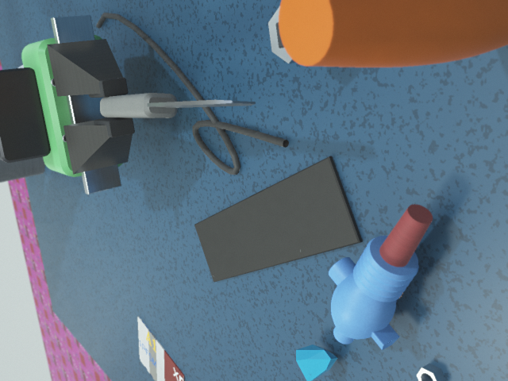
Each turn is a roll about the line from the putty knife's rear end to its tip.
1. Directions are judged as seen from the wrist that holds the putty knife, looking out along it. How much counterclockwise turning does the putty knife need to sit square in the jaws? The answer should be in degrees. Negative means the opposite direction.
-10.9

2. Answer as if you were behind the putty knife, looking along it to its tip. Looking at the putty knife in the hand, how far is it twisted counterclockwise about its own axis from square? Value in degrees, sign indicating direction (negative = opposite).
10.9

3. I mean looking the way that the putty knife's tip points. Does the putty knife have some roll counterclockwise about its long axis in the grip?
Yes
